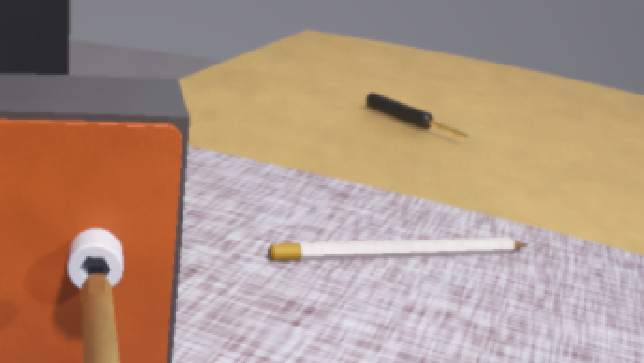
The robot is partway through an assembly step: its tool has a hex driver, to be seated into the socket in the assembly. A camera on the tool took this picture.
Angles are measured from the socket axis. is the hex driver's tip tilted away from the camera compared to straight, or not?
no
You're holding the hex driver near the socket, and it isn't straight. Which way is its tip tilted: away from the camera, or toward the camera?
toward
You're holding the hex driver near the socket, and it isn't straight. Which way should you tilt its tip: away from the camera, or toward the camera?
away
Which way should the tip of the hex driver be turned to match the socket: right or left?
Right
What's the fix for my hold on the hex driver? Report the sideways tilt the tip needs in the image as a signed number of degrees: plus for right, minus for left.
3.3°
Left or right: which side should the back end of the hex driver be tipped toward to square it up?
Left
